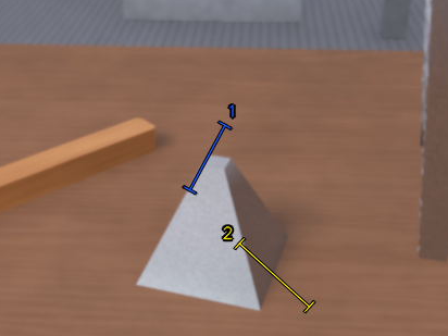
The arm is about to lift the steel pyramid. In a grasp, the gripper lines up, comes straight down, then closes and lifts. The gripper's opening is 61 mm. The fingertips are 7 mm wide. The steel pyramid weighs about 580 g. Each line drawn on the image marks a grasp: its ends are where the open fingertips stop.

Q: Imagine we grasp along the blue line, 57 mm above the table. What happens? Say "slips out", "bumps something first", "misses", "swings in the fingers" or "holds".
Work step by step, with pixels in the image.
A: Open fingertips: (189, 190) and (224, 125)
Way in: clear.
Between the pads: nothing. They close 4 mm short of it.
Answer: misses
